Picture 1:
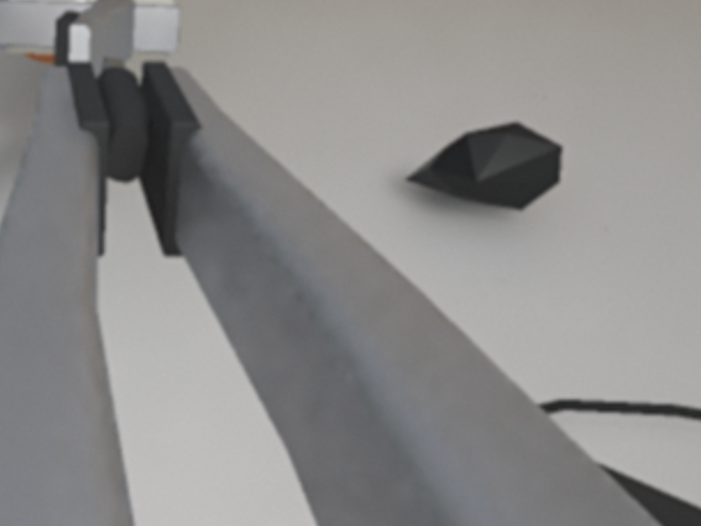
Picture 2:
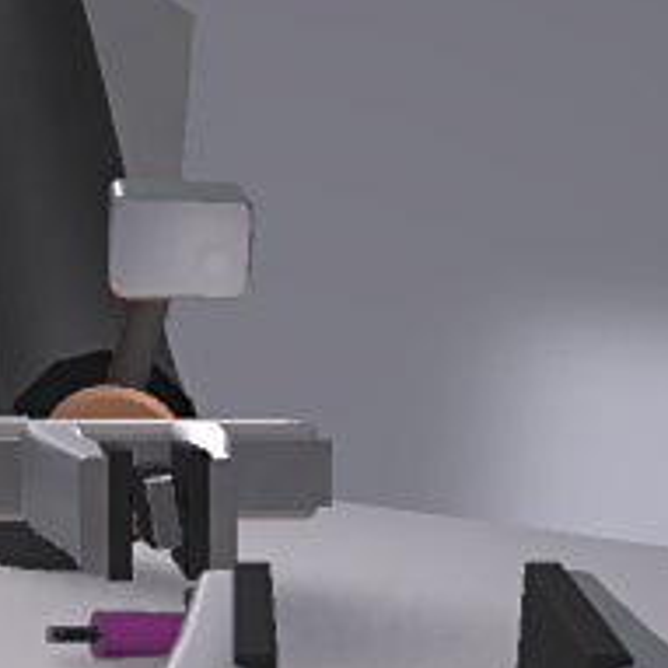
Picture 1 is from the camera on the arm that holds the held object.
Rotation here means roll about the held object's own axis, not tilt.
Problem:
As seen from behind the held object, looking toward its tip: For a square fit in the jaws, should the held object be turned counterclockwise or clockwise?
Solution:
Counterclockwise

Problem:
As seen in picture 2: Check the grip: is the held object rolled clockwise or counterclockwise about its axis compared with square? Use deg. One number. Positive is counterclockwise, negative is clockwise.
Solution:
10

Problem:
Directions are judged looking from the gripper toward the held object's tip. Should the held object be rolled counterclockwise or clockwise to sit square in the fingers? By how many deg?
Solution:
Counterclockwise, 10 deg
